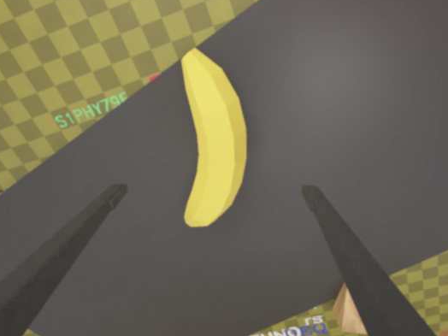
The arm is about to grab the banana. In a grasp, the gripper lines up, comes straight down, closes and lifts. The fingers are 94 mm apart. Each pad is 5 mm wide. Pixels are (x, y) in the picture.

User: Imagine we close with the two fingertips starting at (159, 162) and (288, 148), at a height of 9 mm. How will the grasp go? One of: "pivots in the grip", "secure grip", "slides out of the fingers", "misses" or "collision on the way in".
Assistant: secure grip
